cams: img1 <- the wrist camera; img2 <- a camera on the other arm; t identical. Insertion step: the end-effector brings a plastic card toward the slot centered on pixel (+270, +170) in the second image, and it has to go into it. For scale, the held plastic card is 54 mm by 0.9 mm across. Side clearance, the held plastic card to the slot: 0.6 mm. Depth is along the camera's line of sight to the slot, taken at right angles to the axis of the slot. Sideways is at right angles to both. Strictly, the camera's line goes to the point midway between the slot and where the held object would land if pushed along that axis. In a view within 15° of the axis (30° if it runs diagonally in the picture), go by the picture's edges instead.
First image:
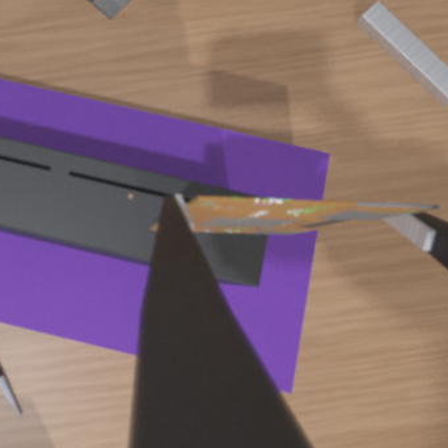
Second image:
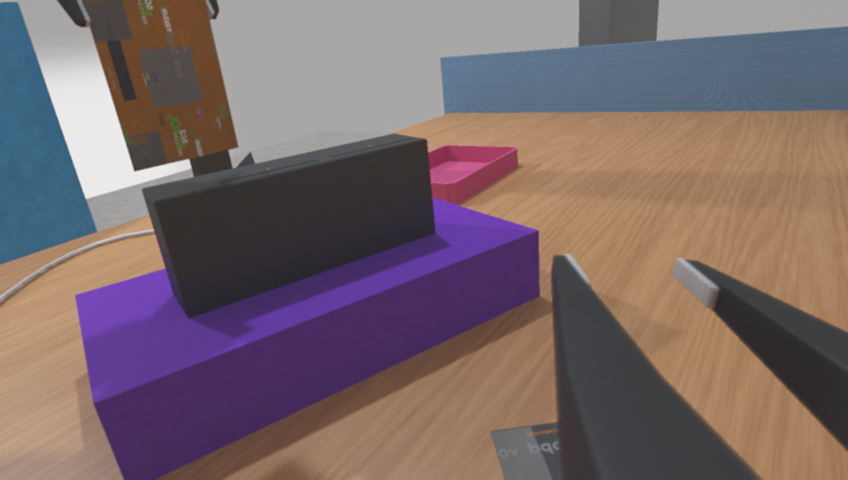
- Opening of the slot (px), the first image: x=132, y=187
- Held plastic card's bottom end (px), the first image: x=218, y=231
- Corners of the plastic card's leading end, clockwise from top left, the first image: x=153, y=227, x=284, y=232, x=284, y=234, x=153, y=230
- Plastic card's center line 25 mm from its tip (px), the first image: x=237, y=225
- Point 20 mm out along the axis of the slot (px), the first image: x=137, y=179
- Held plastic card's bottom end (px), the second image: x=189, y=159
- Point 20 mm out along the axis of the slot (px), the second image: x=262, y=132
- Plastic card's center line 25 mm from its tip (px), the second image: x=176, y=108
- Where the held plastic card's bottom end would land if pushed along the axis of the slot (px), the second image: x=195, y=182
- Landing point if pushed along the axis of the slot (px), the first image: x=210, y=233
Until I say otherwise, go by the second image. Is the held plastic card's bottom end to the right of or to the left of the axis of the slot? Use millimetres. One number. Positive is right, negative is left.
-37.7
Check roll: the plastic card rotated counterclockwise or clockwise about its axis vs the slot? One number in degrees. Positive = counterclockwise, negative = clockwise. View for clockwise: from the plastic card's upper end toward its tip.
11
